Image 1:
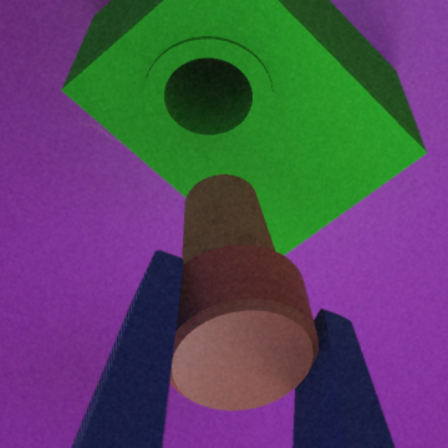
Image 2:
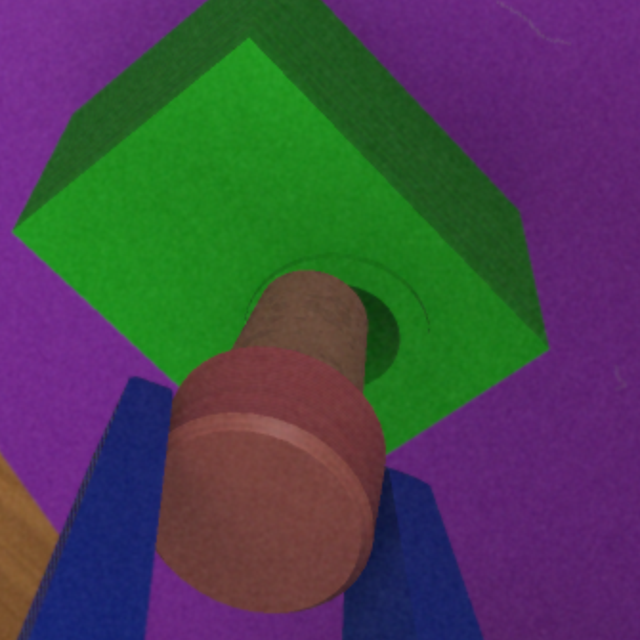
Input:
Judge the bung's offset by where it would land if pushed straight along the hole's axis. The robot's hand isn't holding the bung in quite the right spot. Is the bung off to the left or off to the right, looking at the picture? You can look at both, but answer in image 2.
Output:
It's off to the left.
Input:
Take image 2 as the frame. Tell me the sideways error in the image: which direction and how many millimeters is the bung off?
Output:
Left, 3.0 mm
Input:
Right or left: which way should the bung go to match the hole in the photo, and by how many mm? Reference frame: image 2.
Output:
Right, 3.0 mm
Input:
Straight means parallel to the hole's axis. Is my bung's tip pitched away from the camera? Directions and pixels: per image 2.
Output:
Yes.
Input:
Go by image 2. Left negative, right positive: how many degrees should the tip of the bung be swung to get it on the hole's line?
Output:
-7°
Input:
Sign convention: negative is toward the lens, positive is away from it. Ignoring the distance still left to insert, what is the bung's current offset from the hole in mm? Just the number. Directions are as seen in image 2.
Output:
-12.7
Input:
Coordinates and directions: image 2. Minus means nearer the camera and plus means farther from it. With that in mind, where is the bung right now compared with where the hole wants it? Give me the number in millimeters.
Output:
-12.7 mm
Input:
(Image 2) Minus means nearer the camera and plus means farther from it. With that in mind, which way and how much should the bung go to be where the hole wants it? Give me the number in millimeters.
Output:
+12.7 mm
